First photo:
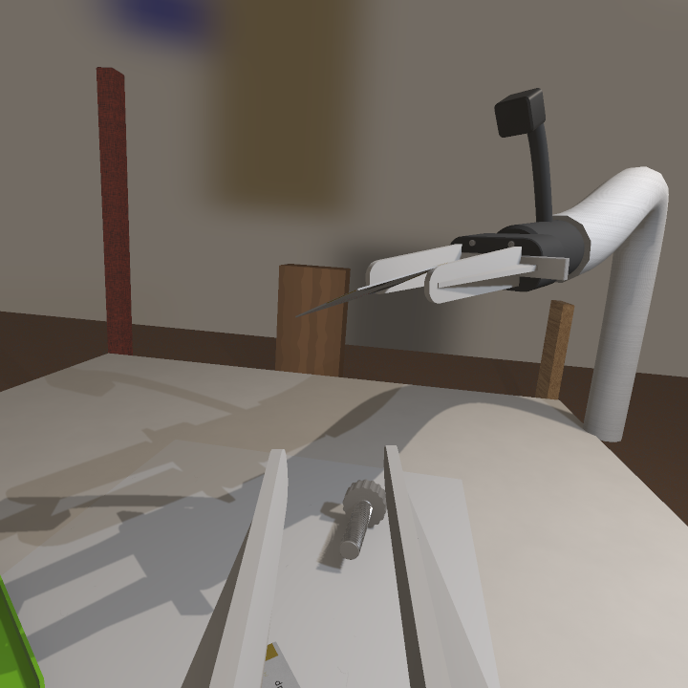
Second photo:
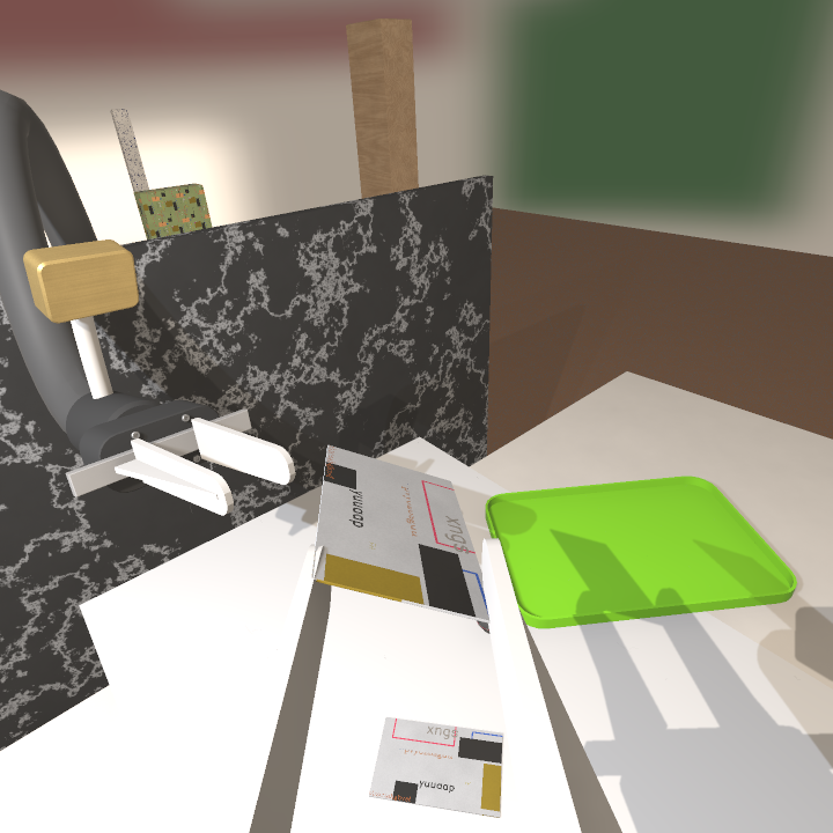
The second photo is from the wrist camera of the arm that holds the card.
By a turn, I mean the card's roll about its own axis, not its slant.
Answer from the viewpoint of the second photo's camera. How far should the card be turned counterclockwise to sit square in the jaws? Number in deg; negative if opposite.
+22.6
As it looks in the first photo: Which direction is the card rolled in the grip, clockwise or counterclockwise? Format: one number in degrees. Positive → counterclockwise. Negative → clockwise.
+22.6
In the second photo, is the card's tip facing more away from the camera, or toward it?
away
